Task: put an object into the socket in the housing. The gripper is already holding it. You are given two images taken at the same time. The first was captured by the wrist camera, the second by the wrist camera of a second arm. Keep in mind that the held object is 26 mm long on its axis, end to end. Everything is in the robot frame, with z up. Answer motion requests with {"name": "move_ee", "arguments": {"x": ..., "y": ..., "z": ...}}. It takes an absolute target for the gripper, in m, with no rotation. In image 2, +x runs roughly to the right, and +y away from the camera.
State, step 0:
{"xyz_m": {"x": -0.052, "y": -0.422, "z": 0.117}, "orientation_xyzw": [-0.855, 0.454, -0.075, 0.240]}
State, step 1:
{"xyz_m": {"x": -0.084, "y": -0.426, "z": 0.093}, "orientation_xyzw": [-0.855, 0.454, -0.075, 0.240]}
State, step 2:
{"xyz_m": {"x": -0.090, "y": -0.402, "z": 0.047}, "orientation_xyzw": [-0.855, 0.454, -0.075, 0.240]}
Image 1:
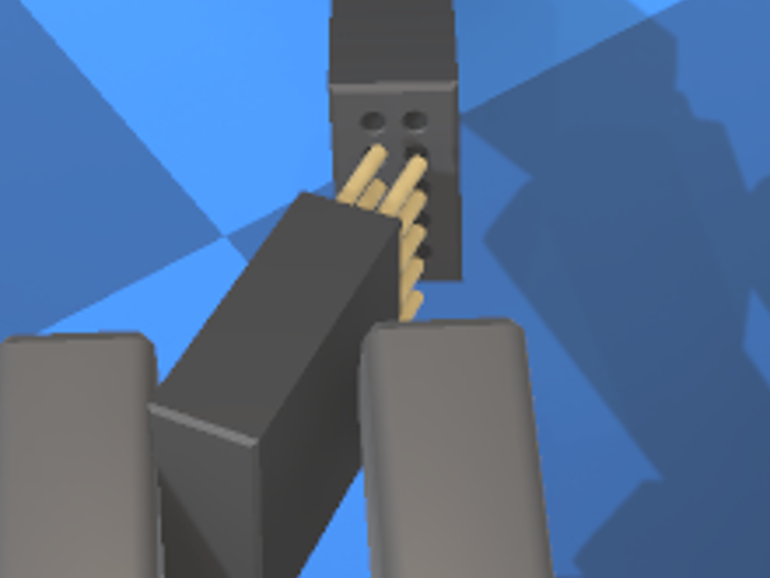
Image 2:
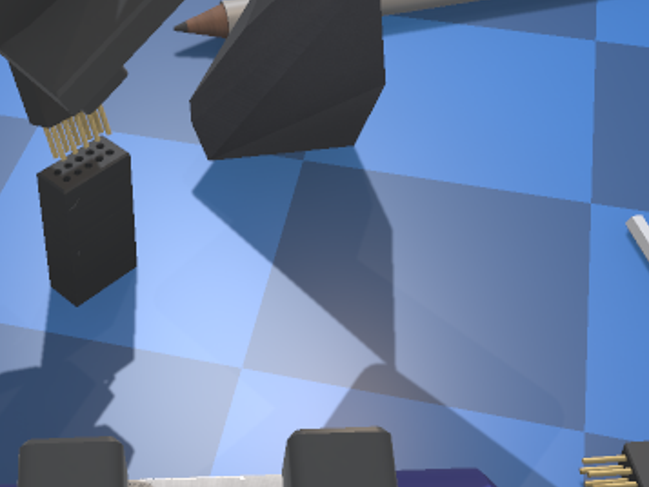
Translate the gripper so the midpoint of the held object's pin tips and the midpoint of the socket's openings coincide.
{"name": "move_ee", "arguments": {"x": -0.090, "y": -0.402, "z": 0.043}}
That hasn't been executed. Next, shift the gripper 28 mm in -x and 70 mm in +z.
{"name": "move_ee", "arguments": {"x": -0.118, "y": -0.402, "z": 0.117}}
